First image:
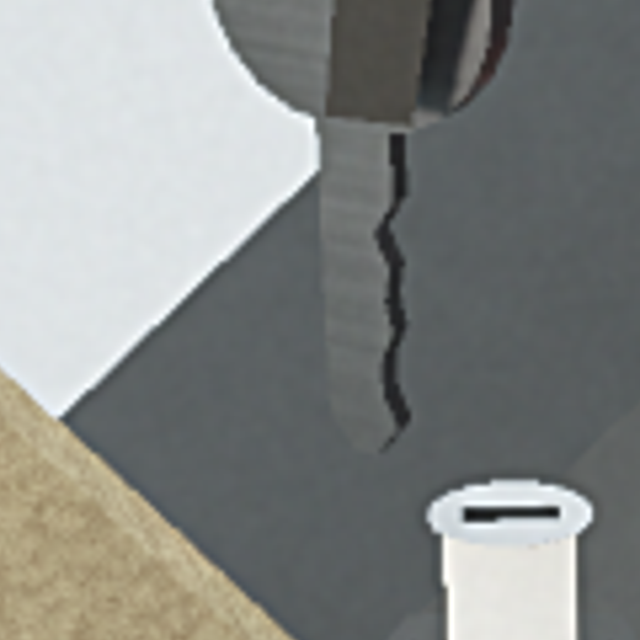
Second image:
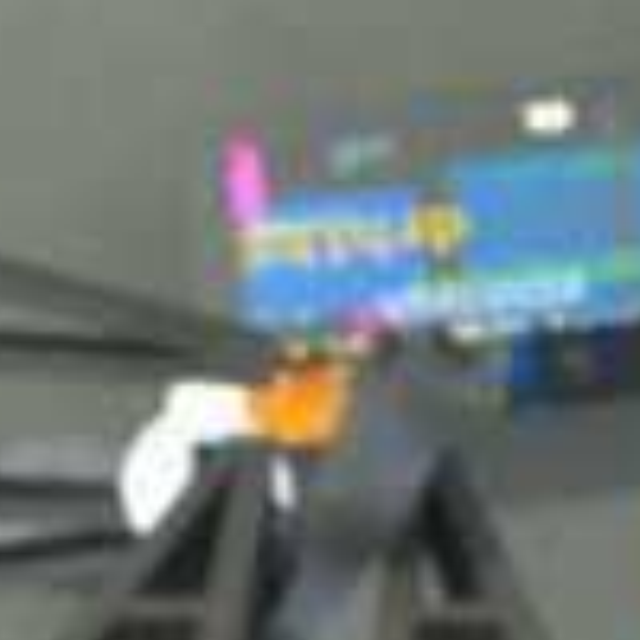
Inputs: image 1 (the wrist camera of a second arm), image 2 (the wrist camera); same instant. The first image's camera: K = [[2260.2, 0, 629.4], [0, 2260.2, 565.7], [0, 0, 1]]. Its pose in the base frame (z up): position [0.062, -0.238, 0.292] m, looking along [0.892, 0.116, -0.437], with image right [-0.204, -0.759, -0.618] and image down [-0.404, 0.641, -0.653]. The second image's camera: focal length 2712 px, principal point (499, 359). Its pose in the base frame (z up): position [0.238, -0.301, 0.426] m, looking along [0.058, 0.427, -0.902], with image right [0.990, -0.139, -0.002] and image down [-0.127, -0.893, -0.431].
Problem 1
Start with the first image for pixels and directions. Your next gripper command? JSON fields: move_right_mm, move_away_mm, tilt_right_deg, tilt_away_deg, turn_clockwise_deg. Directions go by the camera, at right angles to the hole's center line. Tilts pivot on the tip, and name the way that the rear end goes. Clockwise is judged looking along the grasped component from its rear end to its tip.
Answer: {"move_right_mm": 10.9, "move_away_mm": -13.8, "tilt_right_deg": 0, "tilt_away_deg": 5, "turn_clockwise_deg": -32}

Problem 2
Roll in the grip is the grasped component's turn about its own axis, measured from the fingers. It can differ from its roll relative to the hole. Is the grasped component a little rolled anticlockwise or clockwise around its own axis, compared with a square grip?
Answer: clockwise
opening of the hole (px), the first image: (510, 514)
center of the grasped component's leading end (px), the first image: (373, 447)
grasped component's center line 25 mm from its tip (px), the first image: (362, 161)
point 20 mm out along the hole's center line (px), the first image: (505, 269)
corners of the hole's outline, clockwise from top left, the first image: (461, 508), (558, 505), (560, 520), (462, 522)
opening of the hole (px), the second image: (206, 485)
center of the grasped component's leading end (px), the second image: (374, 354)
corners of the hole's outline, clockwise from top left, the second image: (187, 439), (224, 439), (224, 530), (188, 530)
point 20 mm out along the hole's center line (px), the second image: (201, 560)
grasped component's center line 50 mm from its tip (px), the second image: (343, 545)
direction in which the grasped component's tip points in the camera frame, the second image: [-0.01, -0.24, 0.97]
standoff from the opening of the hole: 0.6 mm
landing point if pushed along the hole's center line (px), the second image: (374, 352)
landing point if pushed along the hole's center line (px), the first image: (374, 454)

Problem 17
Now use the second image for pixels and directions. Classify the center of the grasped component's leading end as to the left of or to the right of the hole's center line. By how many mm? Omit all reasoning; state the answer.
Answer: right, 13.9 mm

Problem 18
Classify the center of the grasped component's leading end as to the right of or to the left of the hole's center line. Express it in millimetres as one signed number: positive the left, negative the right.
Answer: -13.9
